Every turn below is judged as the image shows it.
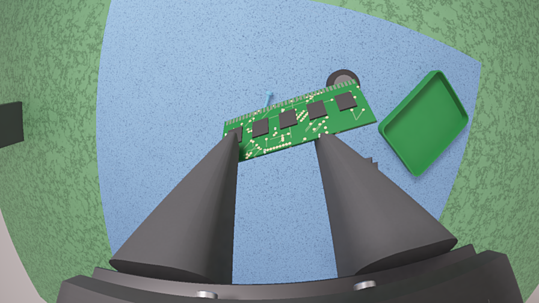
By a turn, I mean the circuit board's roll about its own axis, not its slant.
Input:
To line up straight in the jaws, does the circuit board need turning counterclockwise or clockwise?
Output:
Clockwise
